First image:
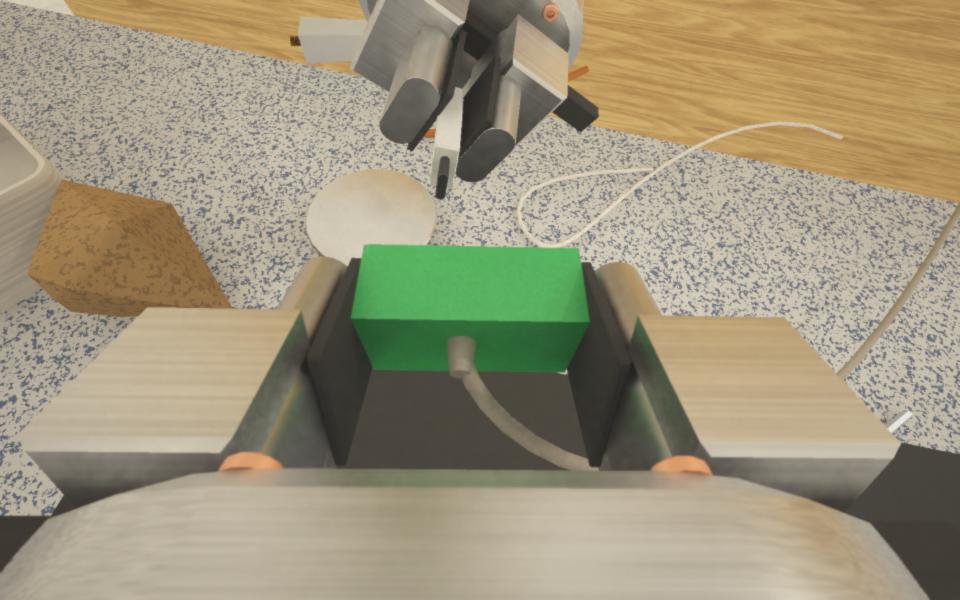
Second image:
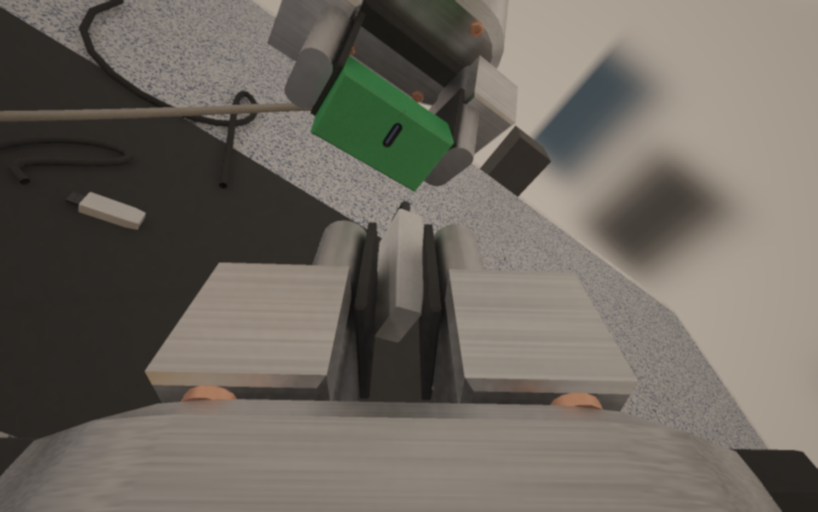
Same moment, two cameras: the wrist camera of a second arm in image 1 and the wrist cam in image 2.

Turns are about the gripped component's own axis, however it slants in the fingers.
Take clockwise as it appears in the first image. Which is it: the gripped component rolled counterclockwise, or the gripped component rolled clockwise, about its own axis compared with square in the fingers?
counterclockwise
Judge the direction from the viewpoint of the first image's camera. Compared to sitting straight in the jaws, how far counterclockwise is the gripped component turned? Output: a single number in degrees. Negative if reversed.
23.0
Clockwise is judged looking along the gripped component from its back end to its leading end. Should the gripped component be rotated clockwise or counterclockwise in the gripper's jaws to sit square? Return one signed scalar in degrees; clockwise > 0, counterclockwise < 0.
-23.0
